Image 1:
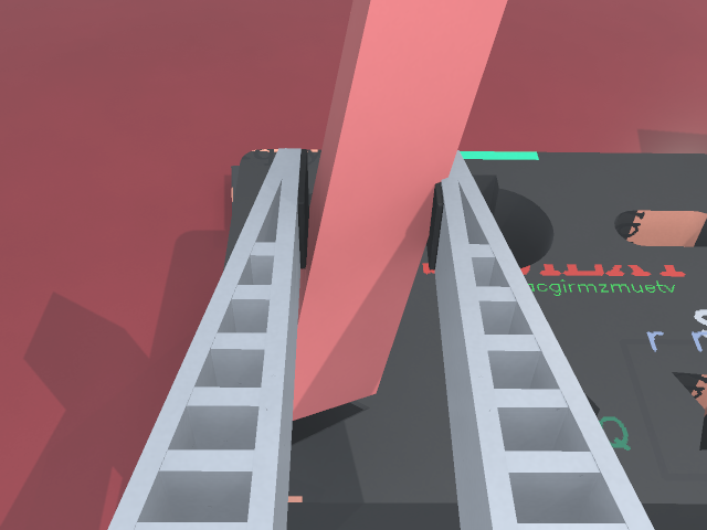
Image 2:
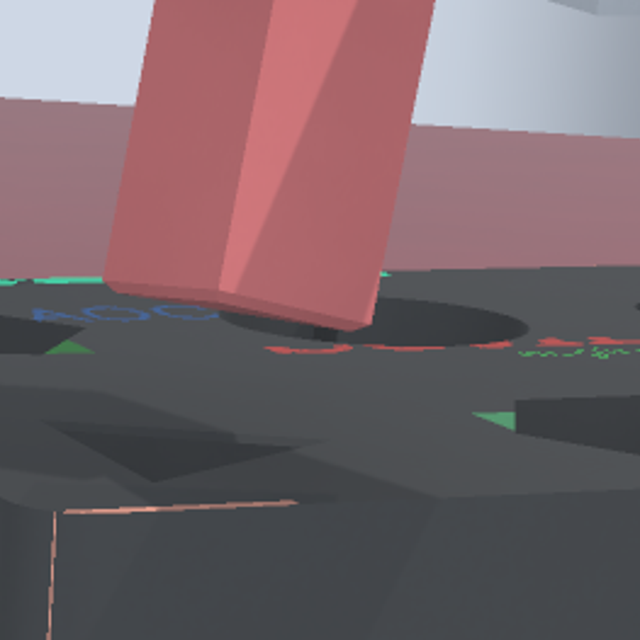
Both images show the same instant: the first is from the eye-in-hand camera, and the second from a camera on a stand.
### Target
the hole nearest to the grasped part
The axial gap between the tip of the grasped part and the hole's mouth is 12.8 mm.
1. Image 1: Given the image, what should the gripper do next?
Tilt the grasped part's top 11.4 degrees left and 6.2 degrees towards the camera, pivoting on its tip. Shift the grasped part 2.1 mm left and 4.0 mm away from the camera. Then push it straight in.
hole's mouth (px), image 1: [301, 407]
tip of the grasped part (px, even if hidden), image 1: [310, 388]
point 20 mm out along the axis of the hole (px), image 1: [298, 351]
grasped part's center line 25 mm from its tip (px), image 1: [333, 299]
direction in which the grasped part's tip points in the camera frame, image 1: [-0.20, 0.77, 0.61]
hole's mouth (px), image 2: [174, 446]
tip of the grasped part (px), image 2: [227, 308]
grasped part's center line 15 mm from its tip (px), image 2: [261, 134]
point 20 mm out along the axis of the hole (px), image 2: [189, 219]
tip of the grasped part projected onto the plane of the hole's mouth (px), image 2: [217, 454]
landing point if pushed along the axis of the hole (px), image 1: [312, 422]

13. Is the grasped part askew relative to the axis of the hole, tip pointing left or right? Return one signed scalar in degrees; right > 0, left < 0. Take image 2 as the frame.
-7.0
